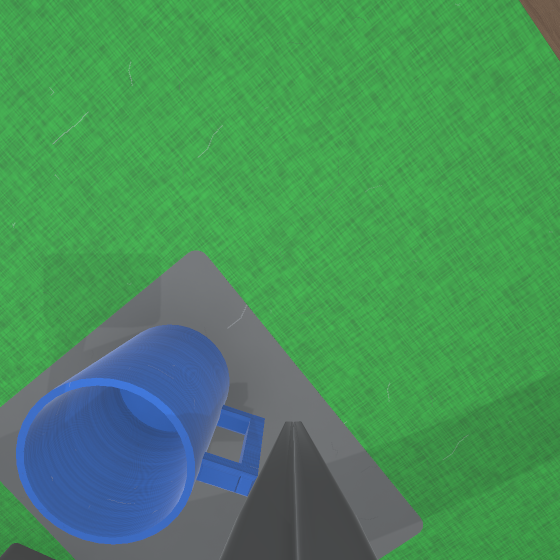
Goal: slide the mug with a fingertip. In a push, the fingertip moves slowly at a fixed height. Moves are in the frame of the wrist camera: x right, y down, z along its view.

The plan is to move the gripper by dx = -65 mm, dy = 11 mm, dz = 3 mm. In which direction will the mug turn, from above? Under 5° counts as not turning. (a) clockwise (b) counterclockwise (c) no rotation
c

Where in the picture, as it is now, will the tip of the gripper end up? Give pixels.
[156, 450]

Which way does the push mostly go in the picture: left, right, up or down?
left
